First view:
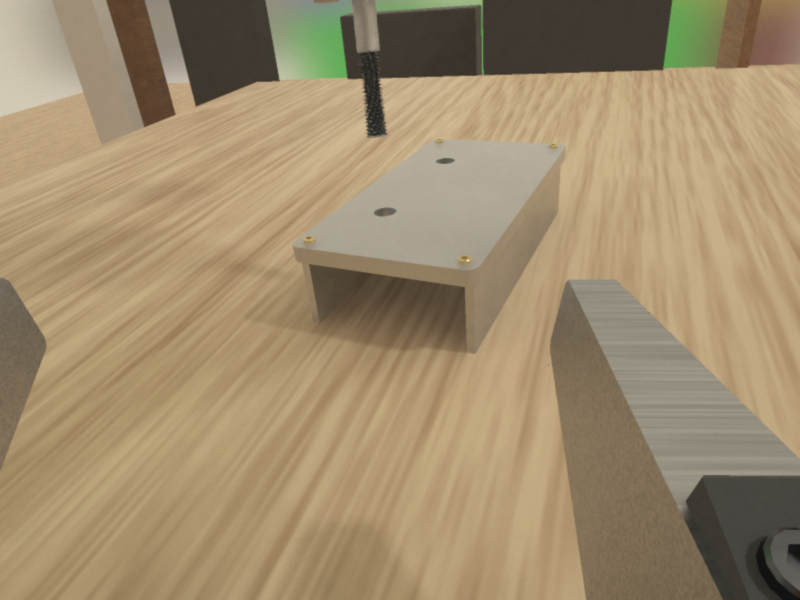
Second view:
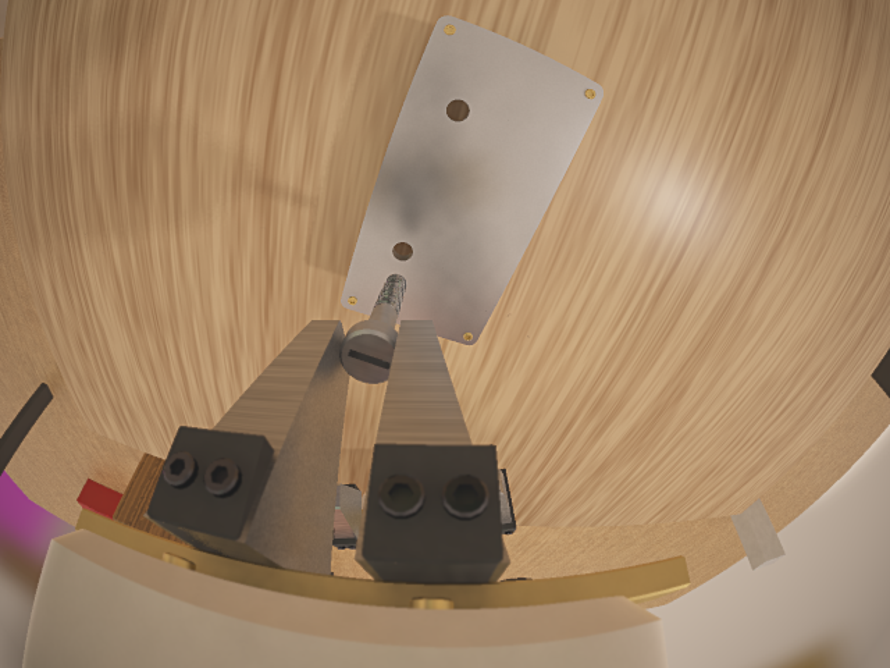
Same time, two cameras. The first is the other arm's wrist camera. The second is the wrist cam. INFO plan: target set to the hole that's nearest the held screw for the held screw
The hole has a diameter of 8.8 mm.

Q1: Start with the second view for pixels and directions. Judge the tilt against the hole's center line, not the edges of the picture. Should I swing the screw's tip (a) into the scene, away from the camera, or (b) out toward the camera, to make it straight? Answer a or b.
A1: b
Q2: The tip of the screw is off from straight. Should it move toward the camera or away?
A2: toward
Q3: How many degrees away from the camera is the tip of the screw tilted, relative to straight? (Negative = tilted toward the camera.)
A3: 9°
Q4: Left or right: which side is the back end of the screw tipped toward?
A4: Left
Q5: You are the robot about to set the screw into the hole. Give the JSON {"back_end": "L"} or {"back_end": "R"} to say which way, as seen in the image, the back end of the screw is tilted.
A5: {"back_end": "L"}
